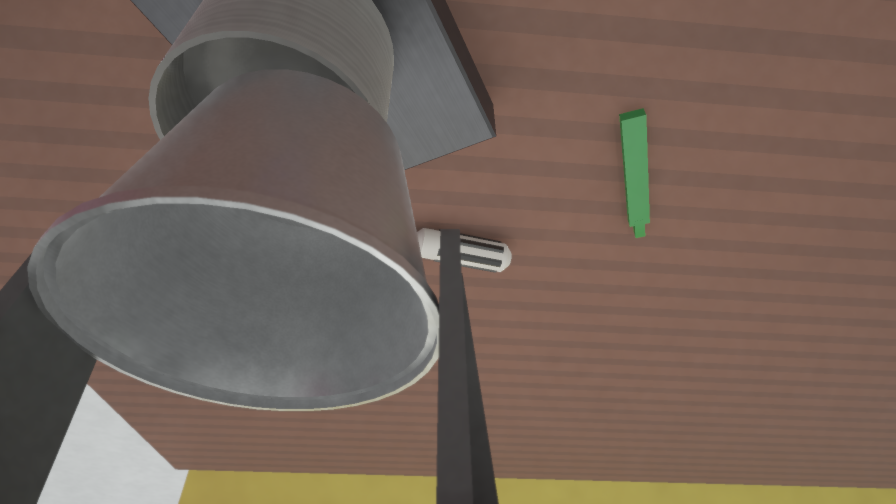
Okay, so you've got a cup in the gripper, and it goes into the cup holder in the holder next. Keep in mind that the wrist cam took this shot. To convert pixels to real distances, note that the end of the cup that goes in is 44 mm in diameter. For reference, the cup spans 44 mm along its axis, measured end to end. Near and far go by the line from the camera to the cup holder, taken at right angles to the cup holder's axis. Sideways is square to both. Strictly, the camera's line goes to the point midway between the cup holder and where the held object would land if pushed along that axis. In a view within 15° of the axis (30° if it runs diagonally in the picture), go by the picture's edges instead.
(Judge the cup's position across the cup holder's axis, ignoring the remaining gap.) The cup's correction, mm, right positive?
-7.6 mm

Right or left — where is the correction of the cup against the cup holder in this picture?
Left
